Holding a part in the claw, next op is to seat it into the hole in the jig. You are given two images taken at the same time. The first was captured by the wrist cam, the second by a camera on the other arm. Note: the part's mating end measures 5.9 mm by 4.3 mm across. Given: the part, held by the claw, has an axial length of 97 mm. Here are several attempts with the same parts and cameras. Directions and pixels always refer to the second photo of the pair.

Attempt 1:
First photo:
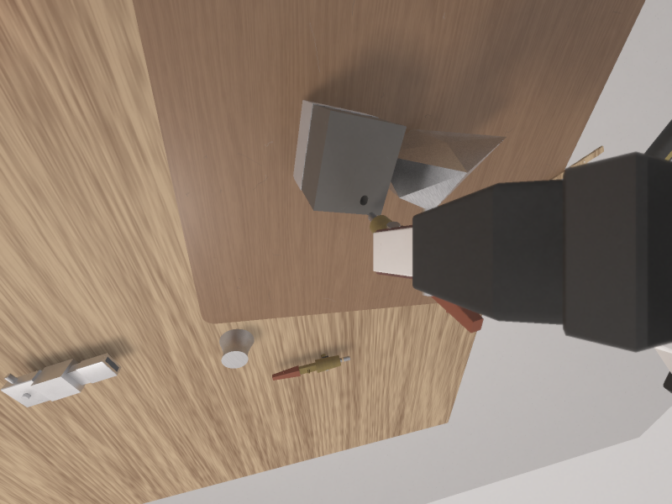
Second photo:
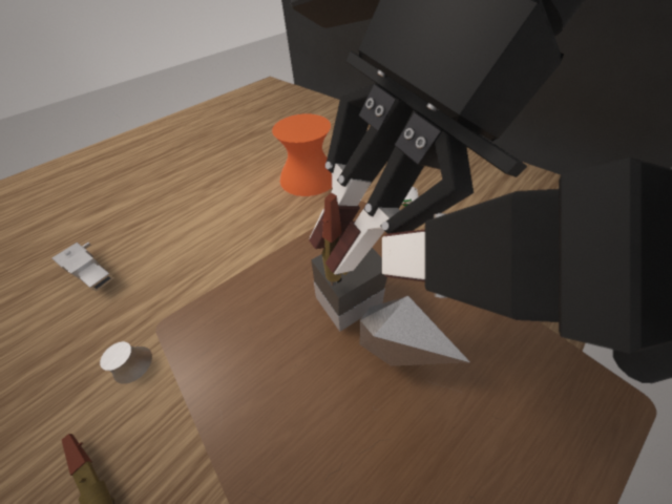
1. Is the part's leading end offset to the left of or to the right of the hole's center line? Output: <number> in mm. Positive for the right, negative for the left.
-4

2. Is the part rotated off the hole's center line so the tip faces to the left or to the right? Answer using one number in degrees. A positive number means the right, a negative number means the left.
0

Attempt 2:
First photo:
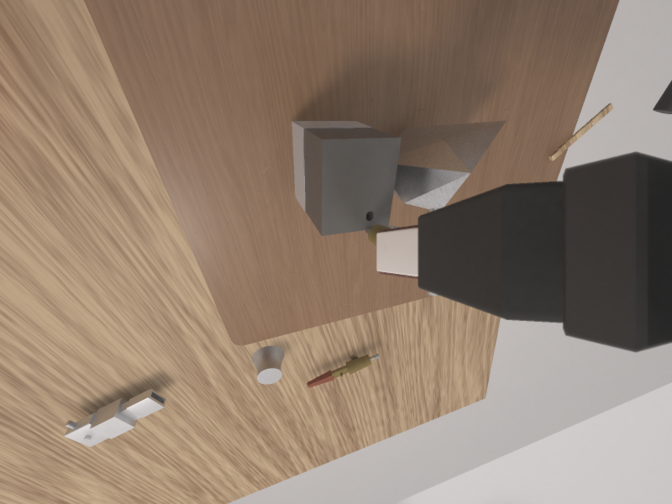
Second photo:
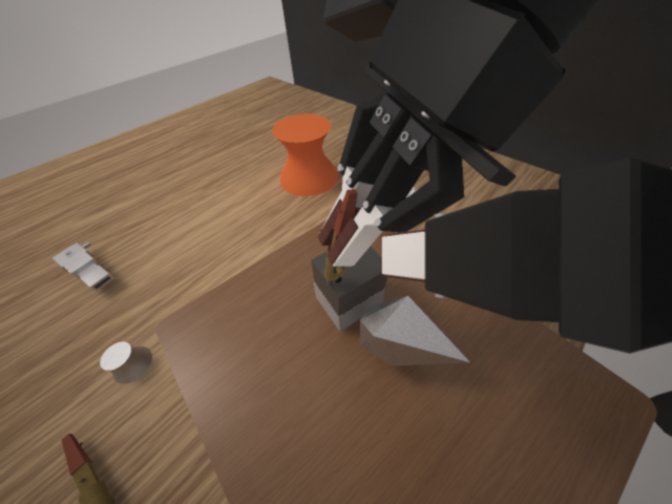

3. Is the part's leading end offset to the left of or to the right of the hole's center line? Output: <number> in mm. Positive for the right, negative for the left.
-8

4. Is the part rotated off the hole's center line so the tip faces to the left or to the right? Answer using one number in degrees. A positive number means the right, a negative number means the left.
-10
